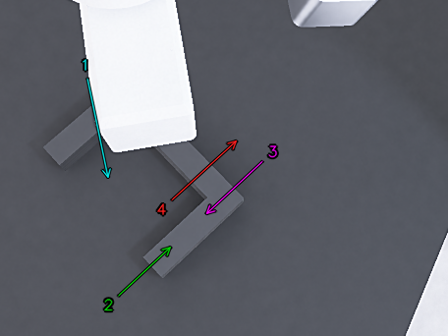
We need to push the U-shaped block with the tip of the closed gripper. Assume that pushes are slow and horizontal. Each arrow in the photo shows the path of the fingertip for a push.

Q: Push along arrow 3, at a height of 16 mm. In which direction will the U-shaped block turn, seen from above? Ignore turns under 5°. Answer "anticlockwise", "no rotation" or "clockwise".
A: clockwise
